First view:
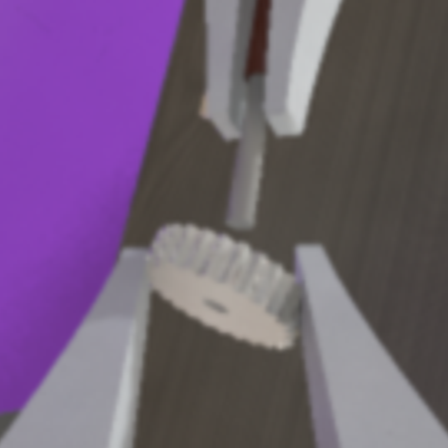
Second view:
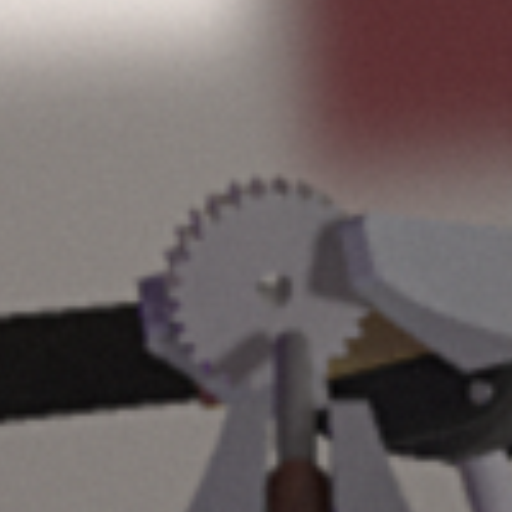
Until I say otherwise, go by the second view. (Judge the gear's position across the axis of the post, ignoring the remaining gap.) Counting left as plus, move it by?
-2.6 mm
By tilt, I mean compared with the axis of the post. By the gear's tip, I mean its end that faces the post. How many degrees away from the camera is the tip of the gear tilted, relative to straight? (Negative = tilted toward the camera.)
-6°
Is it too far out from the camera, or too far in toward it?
Too far in toward the camera, 6.1 mm.
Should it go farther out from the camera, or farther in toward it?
Farther out from the camera, 6.1 mm.
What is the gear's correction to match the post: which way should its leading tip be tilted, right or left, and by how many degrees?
Left, 15 degrees
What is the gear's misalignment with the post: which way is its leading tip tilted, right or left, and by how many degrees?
Right, 15 degrees
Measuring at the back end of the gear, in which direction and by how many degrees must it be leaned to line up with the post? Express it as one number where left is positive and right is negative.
-15°
